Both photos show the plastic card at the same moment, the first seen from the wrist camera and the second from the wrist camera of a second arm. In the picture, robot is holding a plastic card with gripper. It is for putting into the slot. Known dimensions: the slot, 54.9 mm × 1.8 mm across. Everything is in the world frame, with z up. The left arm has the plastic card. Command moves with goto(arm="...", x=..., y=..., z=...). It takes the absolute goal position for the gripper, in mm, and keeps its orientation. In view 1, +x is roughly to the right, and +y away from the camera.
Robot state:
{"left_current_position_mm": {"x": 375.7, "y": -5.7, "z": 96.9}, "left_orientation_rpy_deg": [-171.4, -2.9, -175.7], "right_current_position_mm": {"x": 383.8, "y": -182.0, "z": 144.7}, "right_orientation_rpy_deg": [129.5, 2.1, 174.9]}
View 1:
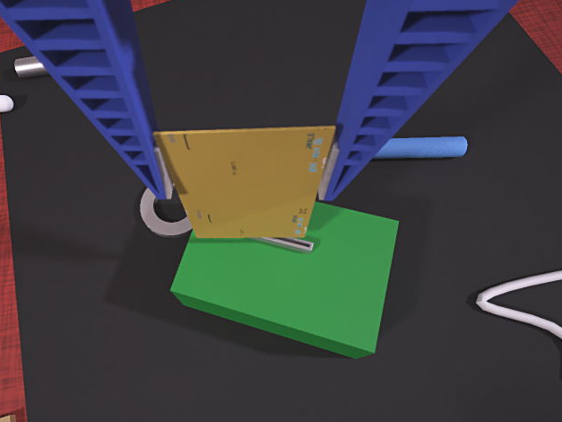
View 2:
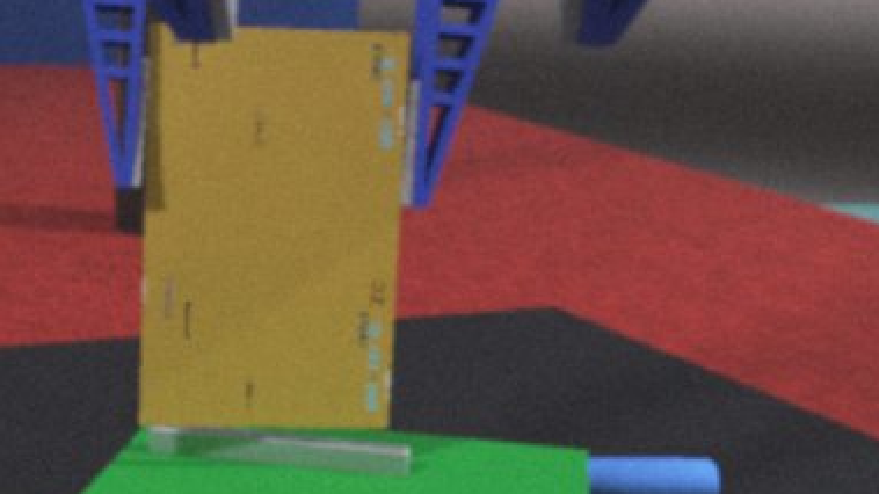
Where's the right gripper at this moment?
{"x": 383.8, "y": -182.0, "z": 144.7}

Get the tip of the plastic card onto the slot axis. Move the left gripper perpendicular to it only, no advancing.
goto(arm="left", x=379.0, y=-1.4, z=96.9)
